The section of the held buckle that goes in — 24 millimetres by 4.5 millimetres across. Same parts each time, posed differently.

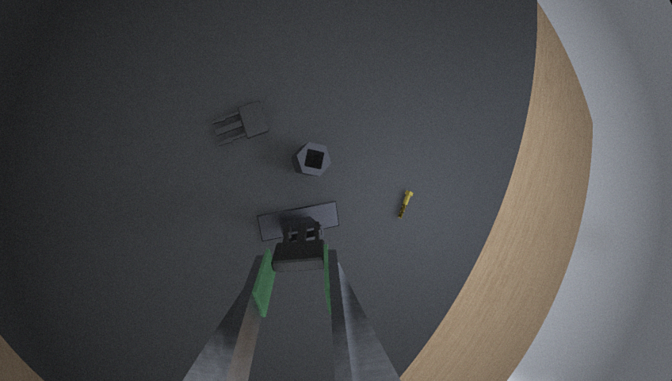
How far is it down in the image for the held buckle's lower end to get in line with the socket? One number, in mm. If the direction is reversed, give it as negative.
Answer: +8.1
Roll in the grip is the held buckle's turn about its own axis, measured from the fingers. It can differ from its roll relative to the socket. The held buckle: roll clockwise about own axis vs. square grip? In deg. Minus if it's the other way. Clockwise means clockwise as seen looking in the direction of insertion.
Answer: 0
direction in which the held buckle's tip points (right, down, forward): [-0.05, -0.35, 0.93]

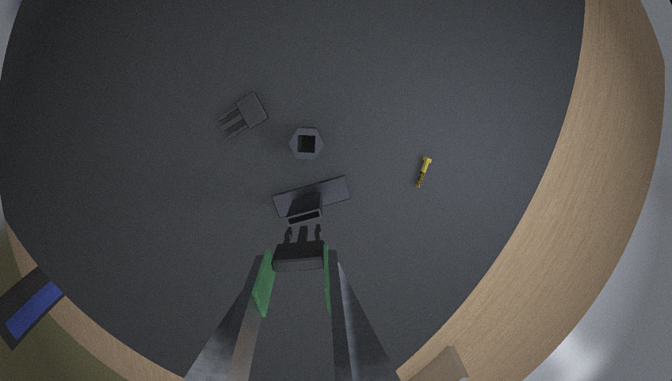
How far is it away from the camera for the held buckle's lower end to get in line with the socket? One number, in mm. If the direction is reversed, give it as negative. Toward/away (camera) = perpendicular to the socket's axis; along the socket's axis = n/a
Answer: +2.1
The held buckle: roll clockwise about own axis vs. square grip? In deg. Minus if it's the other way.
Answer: -1
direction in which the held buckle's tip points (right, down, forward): [-0.03, -0.30, 0.95]

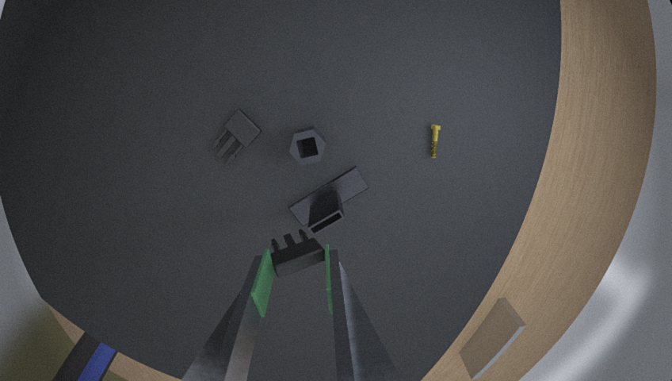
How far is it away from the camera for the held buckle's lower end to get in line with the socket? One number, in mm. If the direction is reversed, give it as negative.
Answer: -5.8
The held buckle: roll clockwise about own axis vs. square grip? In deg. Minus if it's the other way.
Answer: -9
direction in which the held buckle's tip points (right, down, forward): [-0.34, -0.15, 0.93]

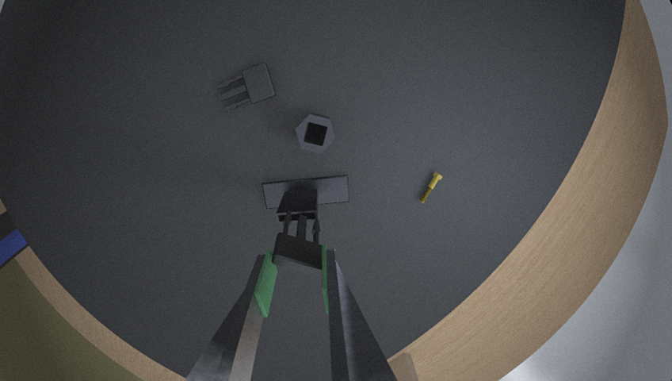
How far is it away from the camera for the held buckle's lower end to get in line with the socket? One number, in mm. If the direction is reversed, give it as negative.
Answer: +1.1
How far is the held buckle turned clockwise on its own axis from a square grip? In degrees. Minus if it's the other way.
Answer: +29
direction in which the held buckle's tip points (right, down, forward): [-0.05, -0.50, 0.86]

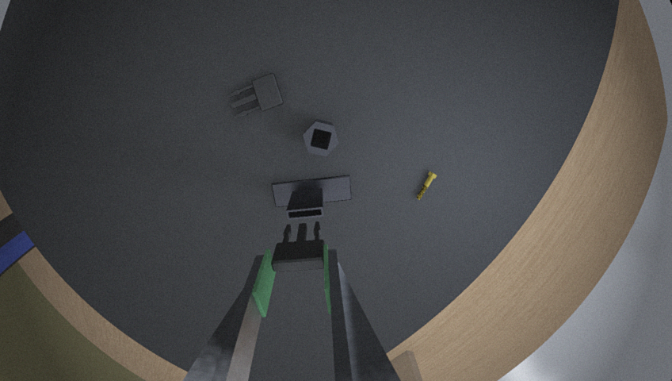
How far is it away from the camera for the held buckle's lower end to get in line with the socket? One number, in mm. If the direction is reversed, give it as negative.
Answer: 0.0
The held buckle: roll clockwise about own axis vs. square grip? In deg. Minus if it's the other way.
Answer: 0
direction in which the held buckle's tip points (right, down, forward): [-0.05, -0.35, 0.93]

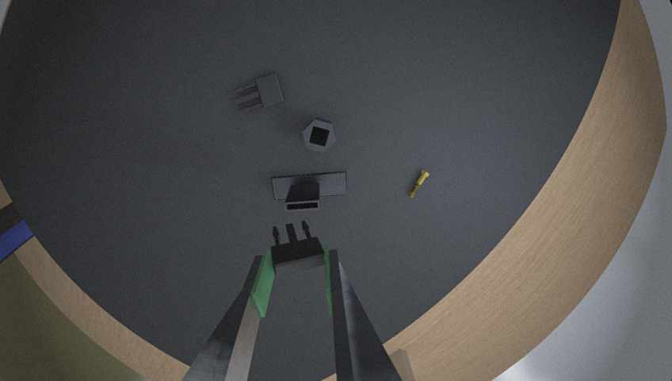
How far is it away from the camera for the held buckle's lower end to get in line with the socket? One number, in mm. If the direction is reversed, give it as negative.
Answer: -1.8
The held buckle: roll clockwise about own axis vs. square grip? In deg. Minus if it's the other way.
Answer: 0
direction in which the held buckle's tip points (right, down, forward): [-0.29, -0.35, 0.89]
